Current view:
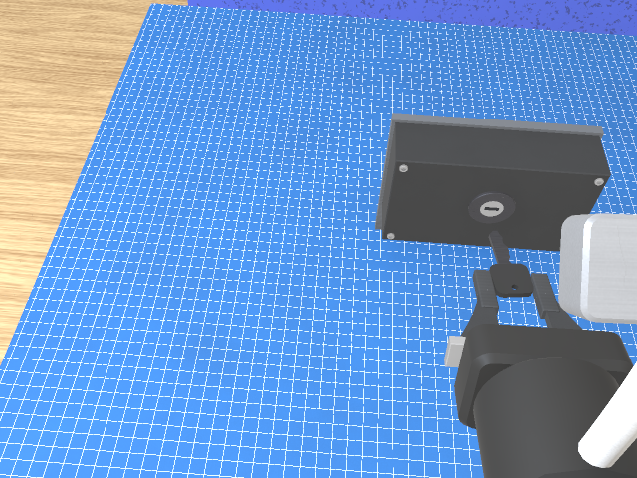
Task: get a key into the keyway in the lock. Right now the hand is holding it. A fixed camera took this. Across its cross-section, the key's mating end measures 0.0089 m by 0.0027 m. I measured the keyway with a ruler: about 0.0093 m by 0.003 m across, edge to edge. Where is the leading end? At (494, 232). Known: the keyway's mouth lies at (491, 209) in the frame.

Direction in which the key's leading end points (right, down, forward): [-0.05, -0.72, 0.70]
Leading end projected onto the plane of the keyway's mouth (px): (491, 209)
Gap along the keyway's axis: 19.4 mm
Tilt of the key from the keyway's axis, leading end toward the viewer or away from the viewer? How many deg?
3° away
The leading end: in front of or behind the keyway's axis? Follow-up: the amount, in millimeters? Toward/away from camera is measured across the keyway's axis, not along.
0.1 mm behind
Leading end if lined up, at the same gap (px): (494, 232)
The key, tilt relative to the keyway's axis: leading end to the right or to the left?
Left
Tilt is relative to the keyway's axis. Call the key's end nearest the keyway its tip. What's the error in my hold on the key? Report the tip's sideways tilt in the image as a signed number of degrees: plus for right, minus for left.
-8°
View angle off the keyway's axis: 49°
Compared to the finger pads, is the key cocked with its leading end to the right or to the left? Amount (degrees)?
7° left
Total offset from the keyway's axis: 0.1 mm
